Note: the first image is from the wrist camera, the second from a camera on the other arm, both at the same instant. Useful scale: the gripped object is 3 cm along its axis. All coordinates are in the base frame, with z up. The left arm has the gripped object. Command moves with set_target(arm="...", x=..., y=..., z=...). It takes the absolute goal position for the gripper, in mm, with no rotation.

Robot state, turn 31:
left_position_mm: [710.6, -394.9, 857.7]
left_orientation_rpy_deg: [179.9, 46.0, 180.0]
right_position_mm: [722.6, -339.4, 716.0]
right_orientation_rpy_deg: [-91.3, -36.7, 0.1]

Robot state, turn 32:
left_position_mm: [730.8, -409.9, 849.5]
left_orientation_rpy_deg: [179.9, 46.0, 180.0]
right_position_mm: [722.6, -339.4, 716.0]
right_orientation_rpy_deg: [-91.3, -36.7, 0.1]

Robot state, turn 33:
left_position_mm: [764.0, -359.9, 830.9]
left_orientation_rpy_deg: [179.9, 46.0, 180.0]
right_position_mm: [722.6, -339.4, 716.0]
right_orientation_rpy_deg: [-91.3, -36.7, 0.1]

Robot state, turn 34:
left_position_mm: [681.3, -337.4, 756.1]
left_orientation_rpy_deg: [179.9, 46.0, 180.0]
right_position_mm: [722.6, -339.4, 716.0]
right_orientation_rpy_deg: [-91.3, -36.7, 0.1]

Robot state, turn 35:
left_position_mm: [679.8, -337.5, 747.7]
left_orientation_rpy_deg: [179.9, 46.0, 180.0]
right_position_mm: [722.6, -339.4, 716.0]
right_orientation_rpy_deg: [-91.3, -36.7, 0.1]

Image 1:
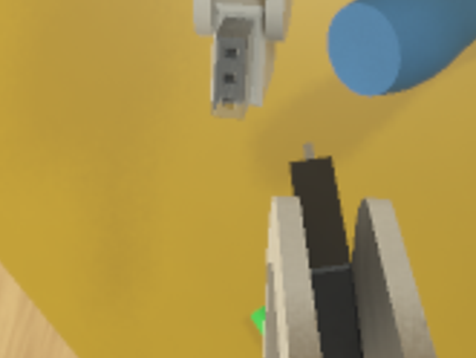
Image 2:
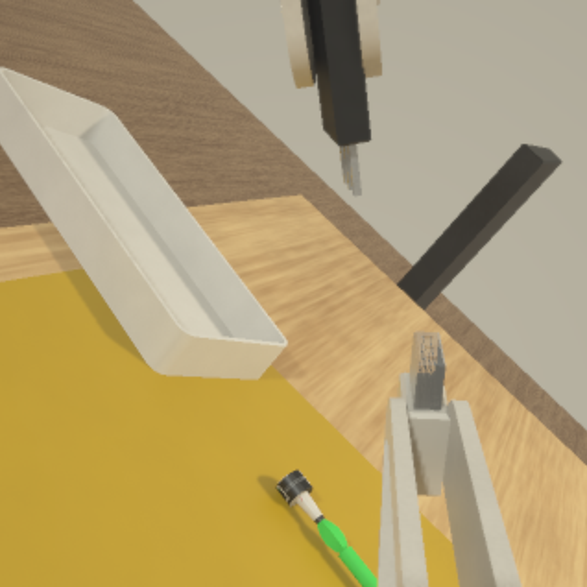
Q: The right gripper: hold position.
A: set_target(arm="right", x=722.6, y=-339.4, z=716.0)
